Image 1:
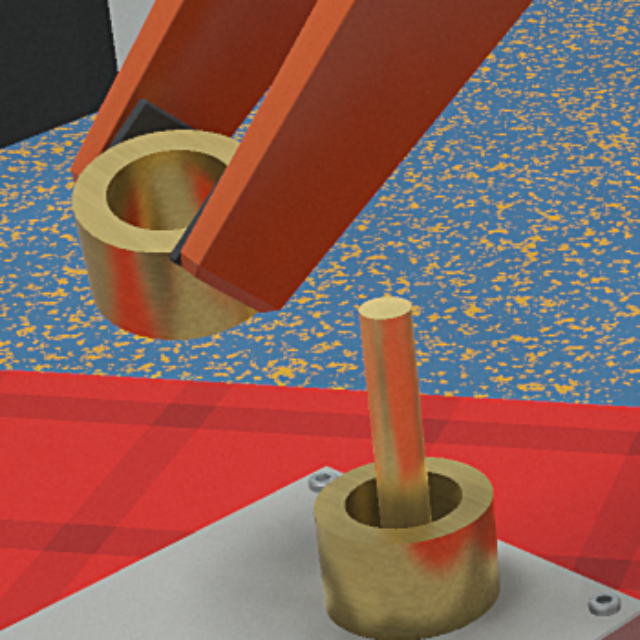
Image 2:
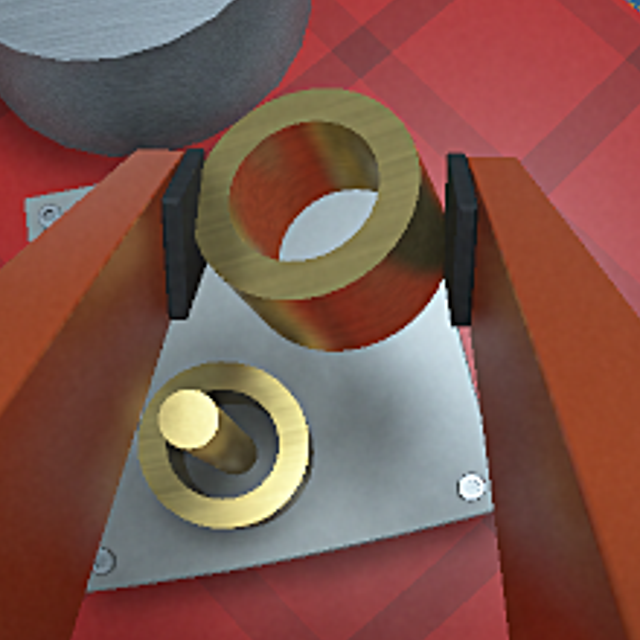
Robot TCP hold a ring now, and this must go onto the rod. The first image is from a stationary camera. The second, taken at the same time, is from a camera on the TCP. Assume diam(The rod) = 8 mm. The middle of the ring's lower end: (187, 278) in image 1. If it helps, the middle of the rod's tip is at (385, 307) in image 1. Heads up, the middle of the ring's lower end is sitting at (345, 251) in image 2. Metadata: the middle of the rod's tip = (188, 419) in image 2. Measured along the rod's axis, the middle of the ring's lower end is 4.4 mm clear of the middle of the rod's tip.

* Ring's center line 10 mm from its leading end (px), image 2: (322, 218)
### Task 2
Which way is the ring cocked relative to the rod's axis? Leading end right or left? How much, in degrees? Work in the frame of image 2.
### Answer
16° right
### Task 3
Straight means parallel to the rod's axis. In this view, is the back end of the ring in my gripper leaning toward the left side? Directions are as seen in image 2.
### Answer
Yes
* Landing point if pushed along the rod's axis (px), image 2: (346, 260)
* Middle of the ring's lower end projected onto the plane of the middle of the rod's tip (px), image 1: (191, 304)
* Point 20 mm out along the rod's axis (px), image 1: (373, 188)
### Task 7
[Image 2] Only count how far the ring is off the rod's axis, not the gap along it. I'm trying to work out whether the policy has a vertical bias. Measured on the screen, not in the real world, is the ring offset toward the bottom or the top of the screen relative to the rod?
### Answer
Top
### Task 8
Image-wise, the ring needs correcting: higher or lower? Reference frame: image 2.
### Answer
Lower
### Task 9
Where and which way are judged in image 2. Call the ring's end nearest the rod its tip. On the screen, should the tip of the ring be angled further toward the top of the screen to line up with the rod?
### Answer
Yes
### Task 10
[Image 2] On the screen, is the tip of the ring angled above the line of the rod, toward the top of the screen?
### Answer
No
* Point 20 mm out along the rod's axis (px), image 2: (159, 397)
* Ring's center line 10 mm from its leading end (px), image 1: (178, 229)
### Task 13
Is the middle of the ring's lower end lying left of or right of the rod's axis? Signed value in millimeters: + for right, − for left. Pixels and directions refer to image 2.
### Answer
21
